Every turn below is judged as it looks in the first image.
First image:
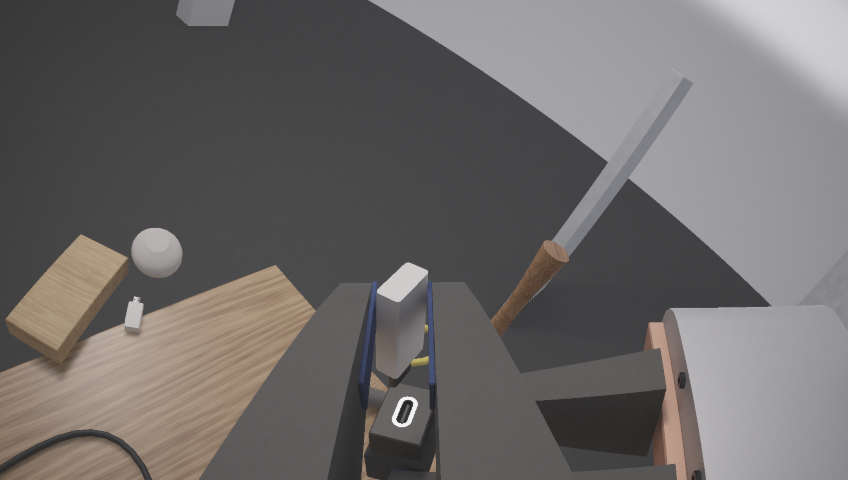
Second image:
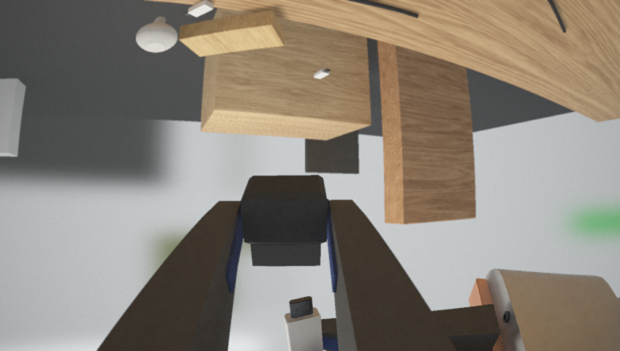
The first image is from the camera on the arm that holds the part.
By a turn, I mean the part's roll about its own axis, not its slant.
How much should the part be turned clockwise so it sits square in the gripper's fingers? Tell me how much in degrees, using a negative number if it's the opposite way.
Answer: -31

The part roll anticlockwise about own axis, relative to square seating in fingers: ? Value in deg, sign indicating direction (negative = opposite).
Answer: -31

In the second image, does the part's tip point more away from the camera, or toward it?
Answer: toward
